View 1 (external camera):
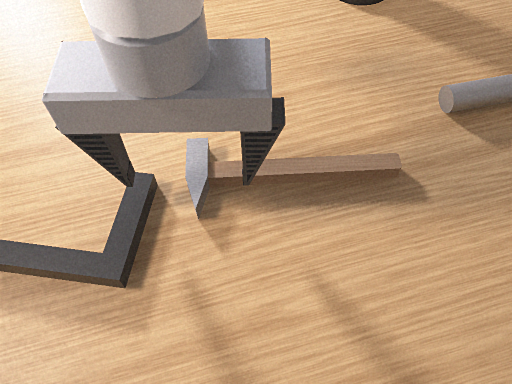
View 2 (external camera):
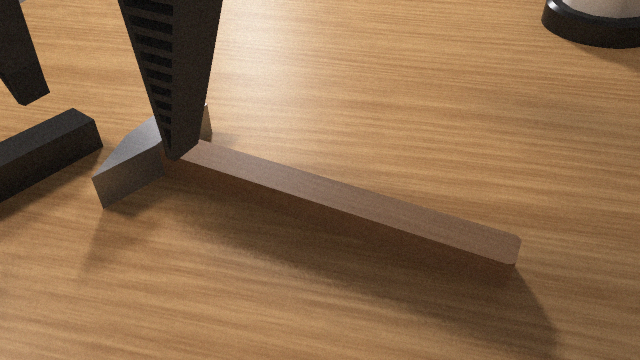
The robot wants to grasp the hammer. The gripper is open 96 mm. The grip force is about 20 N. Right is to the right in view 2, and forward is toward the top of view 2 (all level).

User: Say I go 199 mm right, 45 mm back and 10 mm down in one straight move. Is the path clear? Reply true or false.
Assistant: true
